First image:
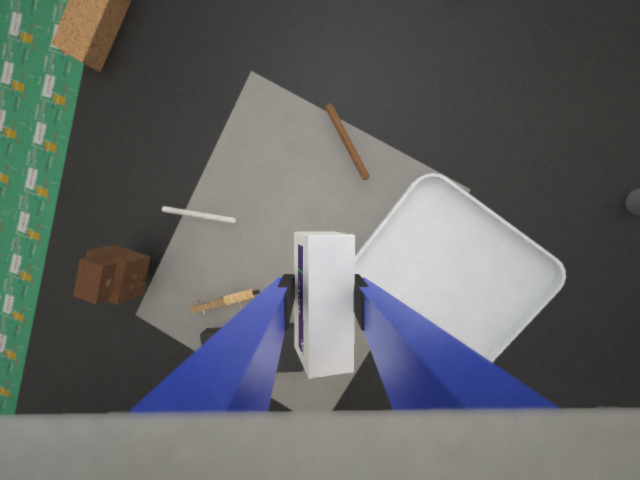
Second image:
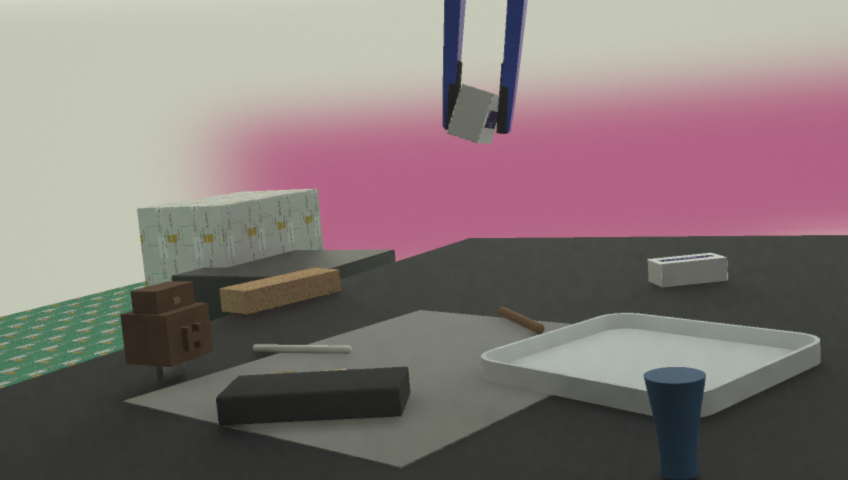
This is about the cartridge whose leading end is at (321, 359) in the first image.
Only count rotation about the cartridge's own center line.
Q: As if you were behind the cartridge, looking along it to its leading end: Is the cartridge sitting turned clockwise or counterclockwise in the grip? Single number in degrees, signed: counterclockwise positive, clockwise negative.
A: 14.1
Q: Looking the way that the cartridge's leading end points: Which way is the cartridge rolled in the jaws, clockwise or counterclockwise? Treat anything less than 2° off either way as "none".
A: Counterclockwise
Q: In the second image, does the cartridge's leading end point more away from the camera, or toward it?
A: Toward
